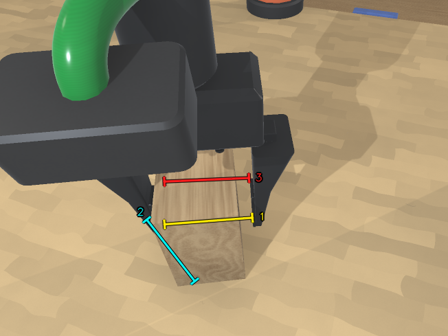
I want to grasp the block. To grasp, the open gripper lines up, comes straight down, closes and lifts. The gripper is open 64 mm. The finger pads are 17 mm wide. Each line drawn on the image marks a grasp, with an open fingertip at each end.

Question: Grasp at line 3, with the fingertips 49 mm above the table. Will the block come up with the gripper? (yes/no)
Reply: yes
